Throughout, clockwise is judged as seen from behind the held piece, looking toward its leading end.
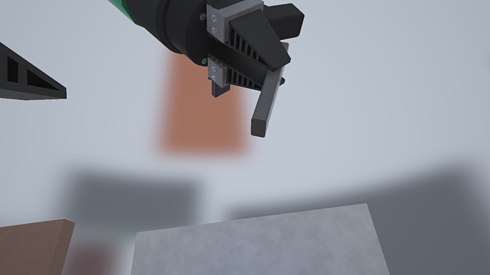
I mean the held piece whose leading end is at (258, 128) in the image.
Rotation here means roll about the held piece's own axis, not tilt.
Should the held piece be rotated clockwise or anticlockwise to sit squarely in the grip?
anticlockwise
